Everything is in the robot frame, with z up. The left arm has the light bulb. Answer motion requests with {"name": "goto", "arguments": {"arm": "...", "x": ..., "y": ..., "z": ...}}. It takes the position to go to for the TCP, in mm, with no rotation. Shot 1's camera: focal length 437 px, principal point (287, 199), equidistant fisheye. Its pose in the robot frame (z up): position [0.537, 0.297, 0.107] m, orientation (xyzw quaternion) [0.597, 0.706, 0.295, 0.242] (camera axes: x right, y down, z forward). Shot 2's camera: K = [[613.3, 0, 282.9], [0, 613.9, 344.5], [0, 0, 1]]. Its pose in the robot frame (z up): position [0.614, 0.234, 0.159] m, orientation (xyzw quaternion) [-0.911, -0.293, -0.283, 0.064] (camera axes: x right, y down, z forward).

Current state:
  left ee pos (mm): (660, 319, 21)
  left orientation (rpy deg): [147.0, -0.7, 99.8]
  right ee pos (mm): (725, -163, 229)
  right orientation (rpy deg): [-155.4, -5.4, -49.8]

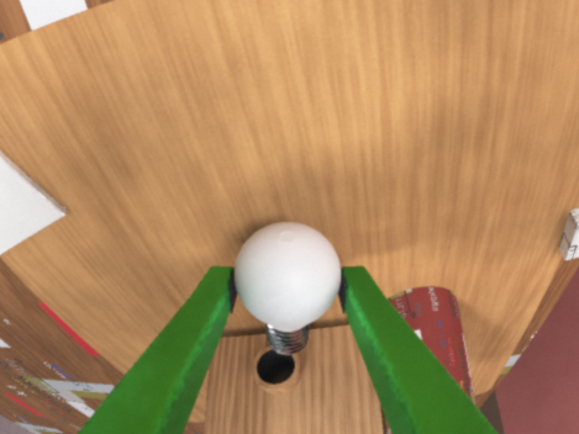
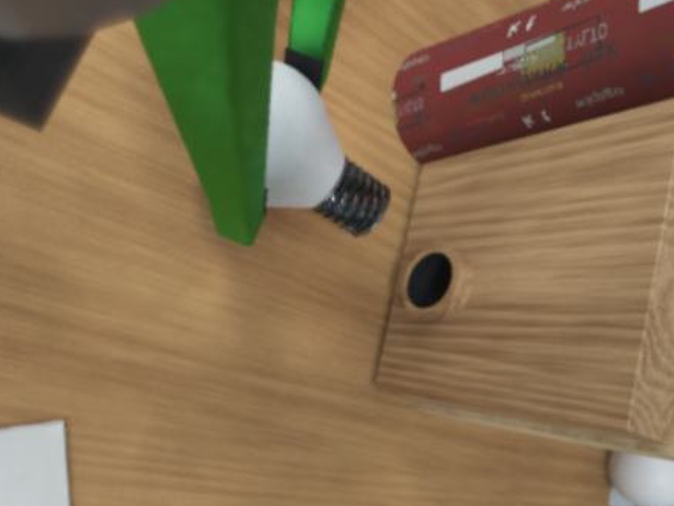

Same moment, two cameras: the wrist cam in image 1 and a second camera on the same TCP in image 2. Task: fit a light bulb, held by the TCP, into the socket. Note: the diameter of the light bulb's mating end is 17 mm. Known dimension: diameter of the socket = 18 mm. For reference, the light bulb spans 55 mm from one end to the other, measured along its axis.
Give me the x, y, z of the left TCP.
(660, 319, 21)

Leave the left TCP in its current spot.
{"name": "goto", "arguments": {"arm": "left", "x": 660, "y": 319, "z": 21}}

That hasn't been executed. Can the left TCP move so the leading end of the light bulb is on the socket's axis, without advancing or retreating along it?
{"name": "goto", "arguments": {"arm": "left", "x": 664, "y": 309, "z": 21}}
